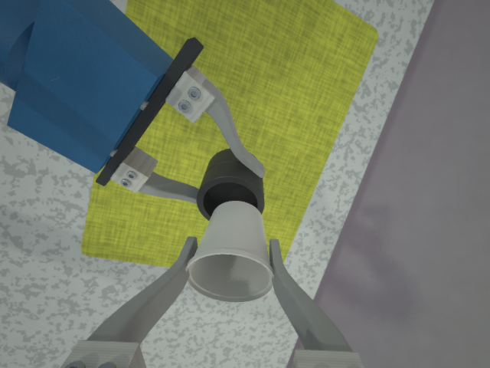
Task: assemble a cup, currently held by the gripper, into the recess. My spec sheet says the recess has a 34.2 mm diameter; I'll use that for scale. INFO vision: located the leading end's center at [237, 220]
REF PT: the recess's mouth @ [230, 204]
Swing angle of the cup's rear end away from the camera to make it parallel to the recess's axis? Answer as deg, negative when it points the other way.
0

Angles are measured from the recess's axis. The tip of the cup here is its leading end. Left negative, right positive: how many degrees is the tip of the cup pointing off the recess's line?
2°

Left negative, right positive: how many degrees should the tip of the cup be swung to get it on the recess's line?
-2°

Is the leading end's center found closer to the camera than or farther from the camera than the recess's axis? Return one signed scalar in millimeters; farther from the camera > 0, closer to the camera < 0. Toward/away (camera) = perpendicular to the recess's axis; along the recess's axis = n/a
5.6
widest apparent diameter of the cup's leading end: 51 px
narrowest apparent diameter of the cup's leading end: 36 px
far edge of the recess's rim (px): [228, 224]
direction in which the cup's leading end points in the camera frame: [0.06, -0.58, 0.81]
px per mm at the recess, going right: 1.6
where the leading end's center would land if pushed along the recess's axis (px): [237, 212]
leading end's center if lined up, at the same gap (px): [229, 212]
